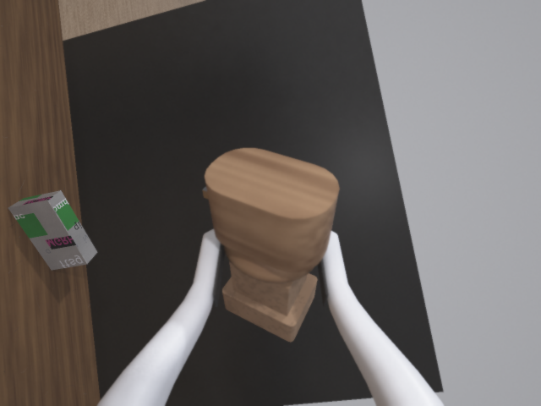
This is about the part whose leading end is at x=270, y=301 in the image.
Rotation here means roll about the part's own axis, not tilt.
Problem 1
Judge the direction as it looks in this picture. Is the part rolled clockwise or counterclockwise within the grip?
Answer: Clockwise

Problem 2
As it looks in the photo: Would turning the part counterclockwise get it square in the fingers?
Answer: Yes

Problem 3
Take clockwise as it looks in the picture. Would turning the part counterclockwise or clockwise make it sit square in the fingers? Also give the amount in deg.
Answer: 28 degrees counterclockwise

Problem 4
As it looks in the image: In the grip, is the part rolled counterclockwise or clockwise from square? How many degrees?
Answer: 28 degrees clockwise
